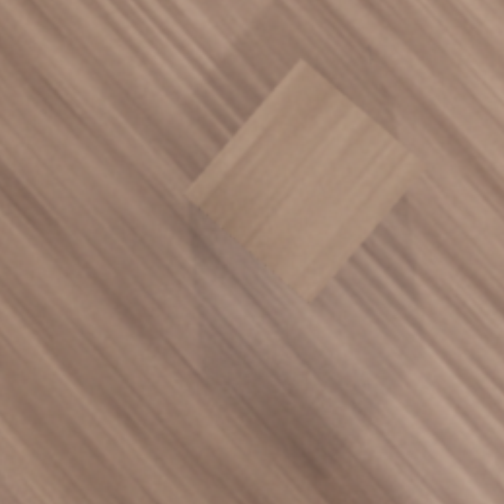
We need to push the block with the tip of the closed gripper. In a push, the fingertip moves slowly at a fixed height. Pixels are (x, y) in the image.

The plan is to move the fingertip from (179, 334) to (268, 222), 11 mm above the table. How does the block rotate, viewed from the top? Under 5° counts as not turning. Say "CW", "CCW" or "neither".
neither
